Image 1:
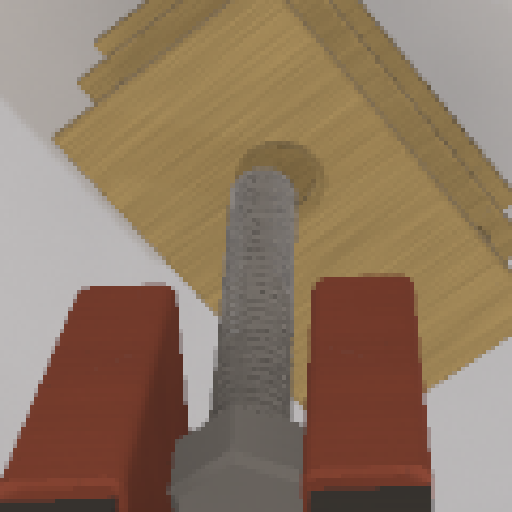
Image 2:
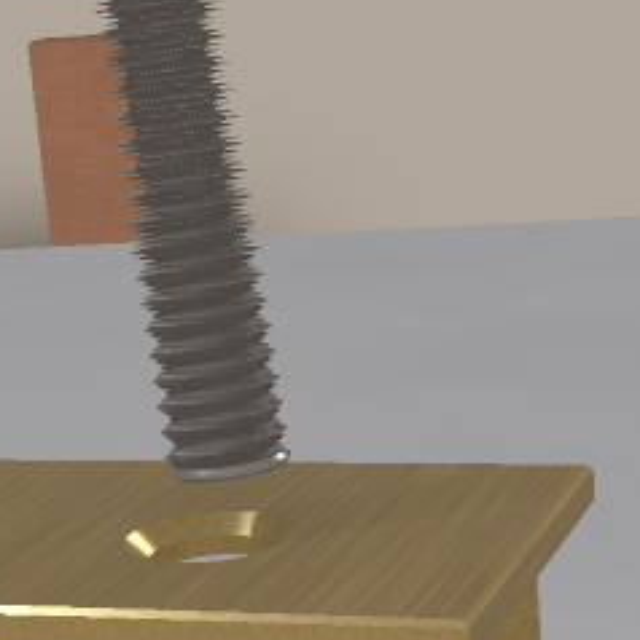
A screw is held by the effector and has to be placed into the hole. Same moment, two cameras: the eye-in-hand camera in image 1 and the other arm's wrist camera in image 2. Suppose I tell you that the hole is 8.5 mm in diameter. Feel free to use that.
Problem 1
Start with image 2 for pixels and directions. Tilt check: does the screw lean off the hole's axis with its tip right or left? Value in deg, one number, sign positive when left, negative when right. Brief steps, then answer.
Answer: Tip at x=230, y=469
20 mm back along its center line: x=180, y=154
If it were straight, that would be at x=200, y=153
The difference has a component of 19.4 px left
At about 16.4 px/mm, that's 19.4 / 16.4 = 1.2 mm
Its rear end leans asin(1.2 / 20) = 3° that way, so its tip points right
=> -3

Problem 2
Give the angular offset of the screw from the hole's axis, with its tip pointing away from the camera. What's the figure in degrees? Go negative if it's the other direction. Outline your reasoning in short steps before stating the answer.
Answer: If it were straight, the screw would be seen about 75° from end-on
It's seen about 80° from end-on
Its rear end leans 80 - 75 = 5° away from the camera, so its tip points toward the camera
=> -5

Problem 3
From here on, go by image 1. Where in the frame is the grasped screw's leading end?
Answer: x=263, y=194

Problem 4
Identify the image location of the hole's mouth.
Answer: x=280, y=182

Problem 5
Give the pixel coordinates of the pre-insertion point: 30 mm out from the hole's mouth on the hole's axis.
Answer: x=269, y=301

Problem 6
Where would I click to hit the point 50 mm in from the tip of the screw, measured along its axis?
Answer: x=247, y=470

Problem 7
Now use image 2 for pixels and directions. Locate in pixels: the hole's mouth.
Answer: x=210, y=535

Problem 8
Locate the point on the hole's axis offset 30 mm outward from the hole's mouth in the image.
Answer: x=163, y=57

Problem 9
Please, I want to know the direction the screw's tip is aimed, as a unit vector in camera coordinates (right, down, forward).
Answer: [0.14, 0.97, 0.21]

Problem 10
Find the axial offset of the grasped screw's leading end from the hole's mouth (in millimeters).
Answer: 4.0 mm

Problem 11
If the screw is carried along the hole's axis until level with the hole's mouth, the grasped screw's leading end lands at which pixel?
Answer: x=236, y=530

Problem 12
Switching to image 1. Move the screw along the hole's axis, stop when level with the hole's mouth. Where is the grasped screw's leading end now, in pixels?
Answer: x=265, y=180

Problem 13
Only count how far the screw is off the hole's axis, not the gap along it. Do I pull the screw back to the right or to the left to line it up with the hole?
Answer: right

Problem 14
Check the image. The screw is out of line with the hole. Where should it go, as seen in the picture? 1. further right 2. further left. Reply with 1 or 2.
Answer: 1
